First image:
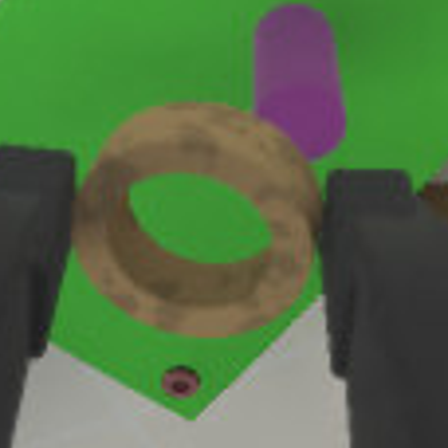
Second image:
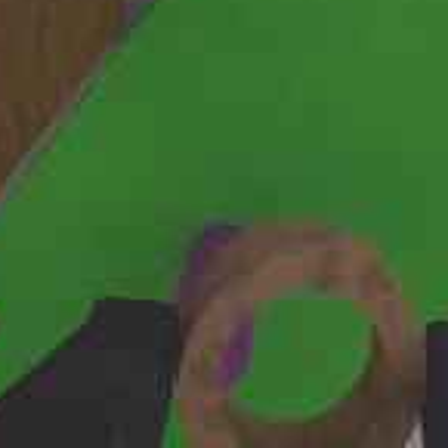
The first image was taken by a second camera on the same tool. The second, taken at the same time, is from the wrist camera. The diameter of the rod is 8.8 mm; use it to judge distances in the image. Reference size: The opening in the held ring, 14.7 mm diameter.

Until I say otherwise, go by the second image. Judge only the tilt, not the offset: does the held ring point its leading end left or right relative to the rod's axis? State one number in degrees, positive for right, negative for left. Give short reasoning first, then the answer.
Leading end at (292, 338)
10 mm back along its center line: (308, 395)
If it were straight, that would be at (287, 397)
The difference has a component of 20.5 px right
At about 12.06 px/mm, that's 20.5 / 12.06 = 1.7 mm
Its rear end leans asin(1.7 / 10) = 10° that way, so its leading end points left
Final answer: -10

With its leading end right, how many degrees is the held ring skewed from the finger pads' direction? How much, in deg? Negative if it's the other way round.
-10

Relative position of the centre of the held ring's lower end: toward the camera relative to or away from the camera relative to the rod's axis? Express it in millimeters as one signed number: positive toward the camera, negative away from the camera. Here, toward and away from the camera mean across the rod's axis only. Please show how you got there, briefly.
The second image: leading end at (292, 338), rod at (205, 348)
The first image: leading end at (206, 199), rod at (300, 124)
Let g be the gap along the axis, d the offset away from the second image's camera, and s the offset to the right in the second image
s ≈ 8.0 mm
In the second image it looks -2.5 mm out along the axis: 0.45 g + 0.89 d - 0.06 s = -2.5
In the first image it looks 6.5 mm out along the axis: 0.48 g - 0.85 d - 0.22 s = 6.5
Solving: g = 7.0 mm, d = -5.8 mm
Final answer: 5.8
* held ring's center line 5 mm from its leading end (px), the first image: (195, 227)
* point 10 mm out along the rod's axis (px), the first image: (305, 175)
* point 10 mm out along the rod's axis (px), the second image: (192, 405)
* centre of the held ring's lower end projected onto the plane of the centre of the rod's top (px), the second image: (295, 303)
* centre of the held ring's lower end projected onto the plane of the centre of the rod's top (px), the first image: (208, 163)
